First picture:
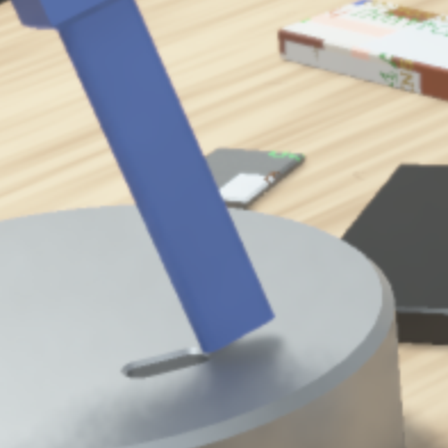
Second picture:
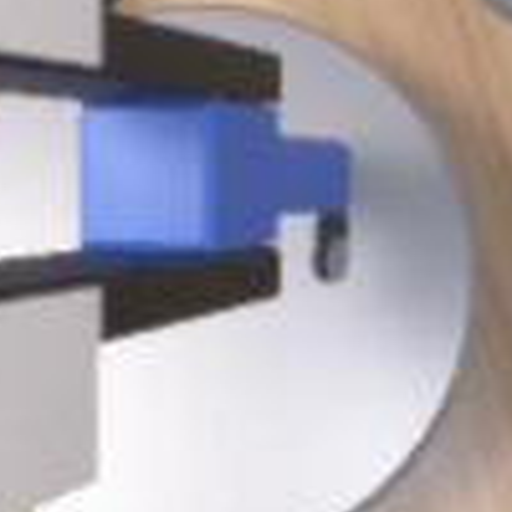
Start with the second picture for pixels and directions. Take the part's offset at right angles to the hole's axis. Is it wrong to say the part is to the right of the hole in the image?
No
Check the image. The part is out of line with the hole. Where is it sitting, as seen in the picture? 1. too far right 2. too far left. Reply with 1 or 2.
1
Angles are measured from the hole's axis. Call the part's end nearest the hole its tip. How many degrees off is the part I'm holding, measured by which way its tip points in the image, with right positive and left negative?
14°
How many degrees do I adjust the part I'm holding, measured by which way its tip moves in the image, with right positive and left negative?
-14°
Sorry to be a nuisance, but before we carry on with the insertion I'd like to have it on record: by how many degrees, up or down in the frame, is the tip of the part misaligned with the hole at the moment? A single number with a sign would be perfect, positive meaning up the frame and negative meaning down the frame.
+13°
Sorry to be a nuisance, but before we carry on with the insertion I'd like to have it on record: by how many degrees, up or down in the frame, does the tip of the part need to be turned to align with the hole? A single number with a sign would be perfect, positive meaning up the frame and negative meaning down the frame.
-13°
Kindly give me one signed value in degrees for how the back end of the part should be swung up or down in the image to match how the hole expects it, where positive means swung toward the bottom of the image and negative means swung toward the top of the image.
-13°
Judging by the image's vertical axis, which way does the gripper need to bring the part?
Down
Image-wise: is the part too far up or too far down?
Too far up
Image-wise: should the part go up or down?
Down
